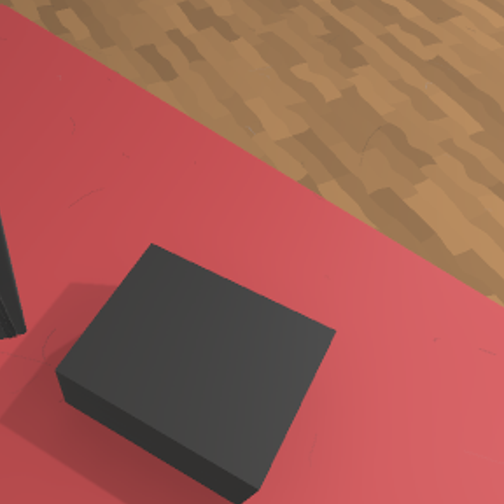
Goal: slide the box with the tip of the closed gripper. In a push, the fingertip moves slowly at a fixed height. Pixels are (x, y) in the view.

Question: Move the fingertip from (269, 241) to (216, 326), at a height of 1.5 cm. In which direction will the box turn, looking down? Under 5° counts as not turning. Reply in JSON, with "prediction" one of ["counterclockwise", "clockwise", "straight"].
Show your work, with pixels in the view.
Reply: In the view, it goes mostly down.
The center of mass is at (193, 368).
The push's line passes through the center of mass.
Pushing down, through the center of mass, slides it with almost no turn.
Answer: {"prediction": "straight"}
